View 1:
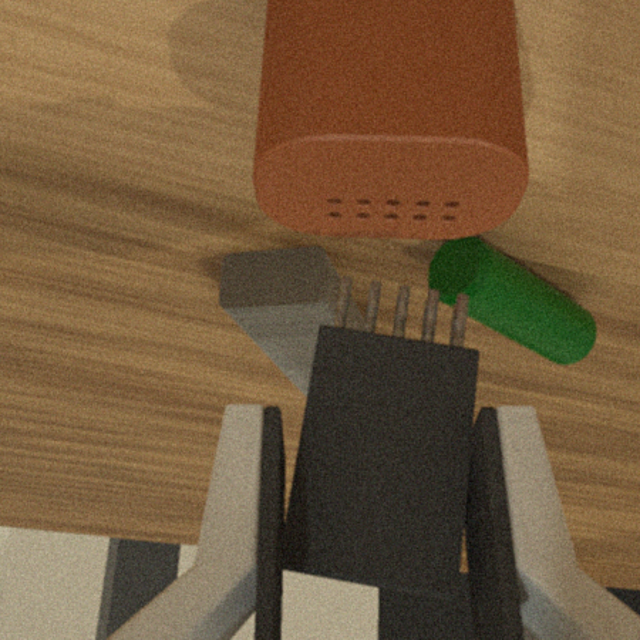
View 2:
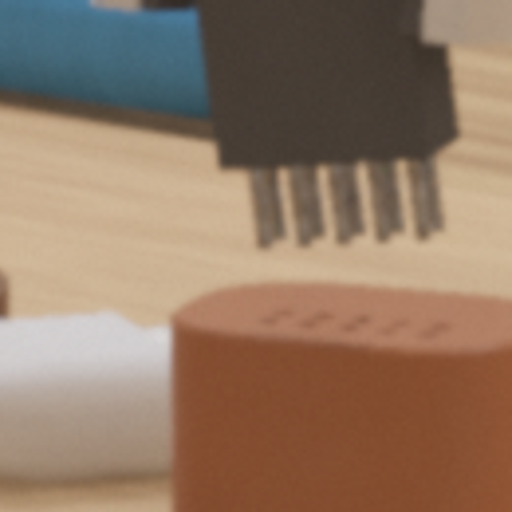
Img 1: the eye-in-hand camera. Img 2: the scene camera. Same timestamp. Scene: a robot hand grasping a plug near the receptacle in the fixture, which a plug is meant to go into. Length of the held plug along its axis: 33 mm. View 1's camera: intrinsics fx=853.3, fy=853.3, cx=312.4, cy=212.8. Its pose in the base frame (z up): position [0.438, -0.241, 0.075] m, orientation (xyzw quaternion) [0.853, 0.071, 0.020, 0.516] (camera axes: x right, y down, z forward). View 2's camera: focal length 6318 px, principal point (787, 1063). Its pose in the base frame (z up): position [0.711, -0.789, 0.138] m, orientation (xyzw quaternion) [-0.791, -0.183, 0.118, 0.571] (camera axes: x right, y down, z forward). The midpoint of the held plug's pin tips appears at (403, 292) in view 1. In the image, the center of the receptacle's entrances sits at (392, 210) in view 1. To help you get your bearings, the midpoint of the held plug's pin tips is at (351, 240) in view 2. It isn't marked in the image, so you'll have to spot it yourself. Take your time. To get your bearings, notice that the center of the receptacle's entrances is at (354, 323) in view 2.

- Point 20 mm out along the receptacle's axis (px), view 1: (392, 370)
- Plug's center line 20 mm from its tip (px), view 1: (381, 457)
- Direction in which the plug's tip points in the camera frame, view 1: [0.17, -0.89, 0.43]
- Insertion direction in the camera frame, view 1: [0.04, -0.88, 0.47]
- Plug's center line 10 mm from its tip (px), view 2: (335, 120)
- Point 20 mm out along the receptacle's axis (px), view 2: (354, 86)
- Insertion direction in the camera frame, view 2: [-0.02, 0.95, 0.32]
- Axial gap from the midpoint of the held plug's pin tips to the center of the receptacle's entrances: 8 mm
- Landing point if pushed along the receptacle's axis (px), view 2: (351, 338)
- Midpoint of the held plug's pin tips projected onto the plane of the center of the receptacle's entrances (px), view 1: (403, 231)

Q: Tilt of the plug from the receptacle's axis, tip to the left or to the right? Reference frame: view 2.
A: Right

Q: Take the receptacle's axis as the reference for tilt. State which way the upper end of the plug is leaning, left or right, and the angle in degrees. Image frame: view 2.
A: Left, 8 degrees

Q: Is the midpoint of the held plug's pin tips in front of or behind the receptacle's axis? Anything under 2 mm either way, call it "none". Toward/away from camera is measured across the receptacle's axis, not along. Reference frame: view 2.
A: In front

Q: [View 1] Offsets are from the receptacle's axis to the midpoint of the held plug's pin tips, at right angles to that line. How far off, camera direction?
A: 6 mm too far from the camera.

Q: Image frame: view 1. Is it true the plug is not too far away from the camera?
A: No

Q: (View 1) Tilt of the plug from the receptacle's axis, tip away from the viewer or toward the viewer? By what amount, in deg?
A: 1° toward

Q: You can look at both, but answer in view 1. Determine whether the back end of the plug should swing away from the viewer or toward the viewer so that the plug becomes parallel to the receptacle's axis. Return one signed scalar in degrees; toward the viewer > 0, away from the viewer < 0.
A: +1
